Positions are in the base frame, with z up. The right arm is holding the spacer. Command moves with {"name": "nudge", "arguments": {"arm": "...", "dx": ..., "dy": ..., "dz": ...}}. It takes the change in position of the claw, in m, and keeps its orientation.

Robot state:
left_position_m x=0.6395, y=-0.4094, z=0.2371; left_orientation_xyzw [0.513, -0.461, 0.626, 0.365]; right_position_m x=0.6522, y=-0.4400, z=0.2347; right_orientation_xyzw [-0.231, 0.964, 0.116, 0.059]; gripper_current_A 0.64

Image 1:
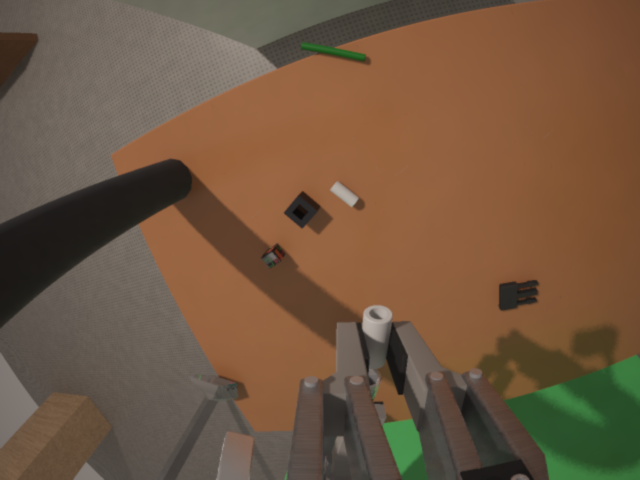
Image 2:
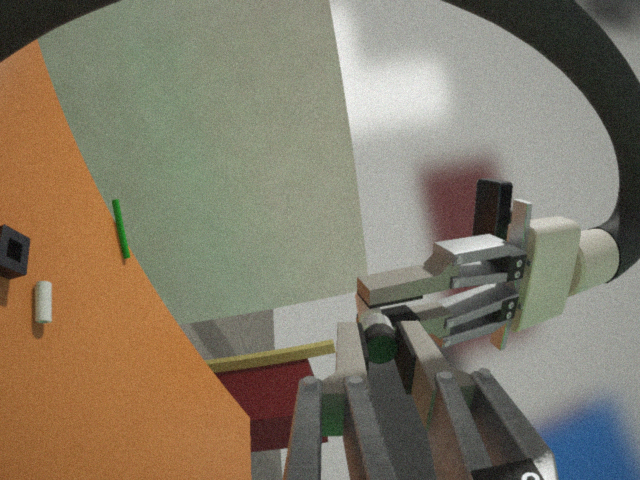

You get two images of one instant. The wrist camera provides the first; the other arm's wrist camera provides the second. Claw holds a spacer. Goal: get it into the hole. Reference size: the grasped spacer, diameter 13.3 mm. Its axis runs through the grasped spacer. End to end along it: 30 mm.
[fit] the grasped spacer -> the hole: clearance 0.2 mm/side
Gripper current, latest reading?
0.64 A
